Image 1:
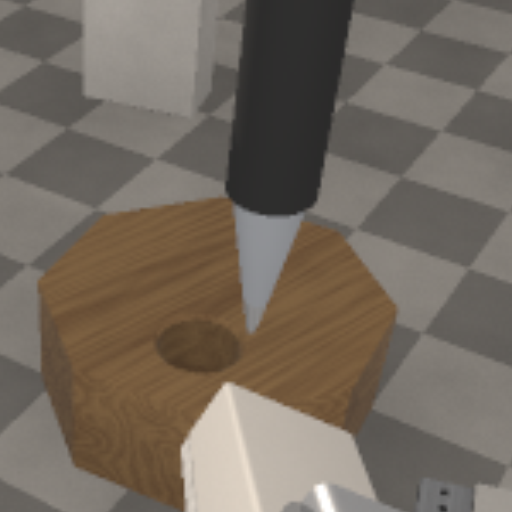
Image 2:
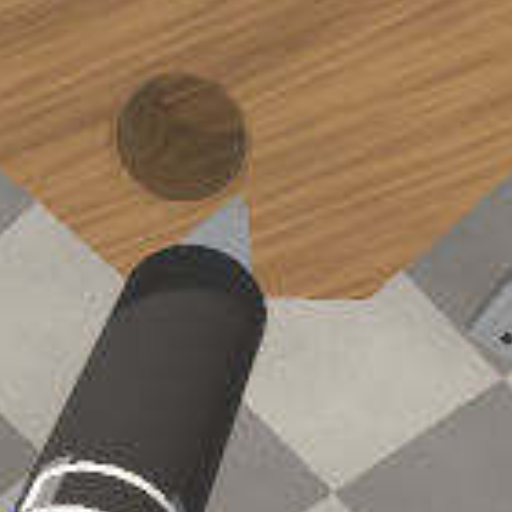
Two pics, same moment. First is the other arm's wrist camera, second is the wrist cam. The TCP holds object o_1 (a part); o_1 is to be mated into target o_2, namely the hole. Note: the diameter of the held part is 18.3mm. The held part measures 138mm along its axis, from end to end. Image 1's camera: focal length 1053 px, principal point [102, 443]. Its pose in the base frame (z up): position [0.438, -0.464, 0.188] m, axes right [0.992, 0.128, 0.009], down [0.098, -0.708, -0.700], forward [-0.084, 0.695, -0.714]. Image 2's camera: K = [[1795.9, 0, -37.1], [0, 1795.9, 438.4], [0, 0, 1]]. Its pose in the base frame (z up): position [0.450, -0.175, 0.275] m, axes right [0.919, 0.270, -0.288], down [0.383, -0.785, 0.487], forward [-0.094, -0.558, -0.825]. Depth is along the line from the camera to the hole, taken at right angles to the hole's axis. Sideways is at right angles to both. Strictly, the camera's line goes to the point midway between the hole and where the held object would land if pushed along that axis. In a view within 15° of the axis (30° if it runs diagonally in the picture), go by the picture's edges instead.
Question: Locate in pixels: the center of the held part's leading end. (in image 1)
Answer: [251, 330]
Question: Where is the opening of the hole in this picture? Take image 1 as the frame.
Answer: [199, 342]
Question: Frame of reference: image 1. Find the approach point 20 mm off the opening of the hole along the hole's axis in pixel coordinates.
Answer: [206, 270]
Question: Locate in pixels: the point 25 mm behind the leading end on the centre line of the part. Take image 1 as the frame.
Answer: [264, 236]
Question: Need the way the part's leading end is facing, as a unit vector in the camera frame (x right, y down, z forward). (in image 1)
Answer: [-0.01, 0.70, 0.72]
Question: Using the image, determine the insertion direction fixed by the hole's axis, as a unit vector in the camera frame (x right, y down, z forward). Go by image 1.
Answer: [-0.01, 0.70, 0.71]
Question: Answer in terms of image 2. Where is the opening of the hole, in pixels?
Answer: [179, 142]
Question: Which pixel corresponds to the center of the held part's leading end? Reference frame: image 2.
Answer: [238, 201]
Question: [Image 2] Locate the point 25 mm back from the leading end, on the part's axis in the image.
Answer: [208, 275]
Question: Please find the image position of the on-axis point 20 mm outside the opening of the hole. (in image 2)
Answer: [151, 195]
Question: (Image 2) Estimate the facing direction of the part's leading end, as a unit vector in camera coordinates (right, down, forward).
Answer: [0.29, -0.49, 0.82]
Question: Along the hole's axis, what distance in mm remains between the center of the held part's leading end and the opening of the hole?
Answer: 6.5 mm
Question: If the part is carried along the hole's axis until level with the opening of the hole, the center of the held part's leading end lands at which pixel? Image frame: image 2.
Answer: [246, 184]
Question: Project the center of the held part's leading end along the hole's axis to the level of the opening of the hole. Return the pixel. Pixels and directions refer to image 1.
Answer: [247, 353]
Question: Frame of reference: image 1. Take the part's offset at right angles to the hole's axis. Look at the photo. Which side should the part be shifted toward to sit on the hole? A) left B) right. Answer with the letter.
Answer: A
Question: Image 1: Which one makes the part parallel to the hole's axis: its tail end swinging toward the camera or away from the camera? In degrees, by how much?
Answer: 0.2 degrees away
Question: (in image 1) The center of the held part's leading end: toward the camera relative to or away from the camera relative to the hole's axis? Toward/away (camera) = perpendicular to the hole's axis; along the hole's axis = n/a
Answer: toward
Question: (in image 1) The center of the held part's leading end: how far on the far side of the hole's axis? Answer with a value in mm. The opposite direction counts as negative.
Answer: -1.9
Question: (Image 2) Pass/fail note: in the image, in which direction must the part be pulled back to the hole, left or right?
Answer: Left
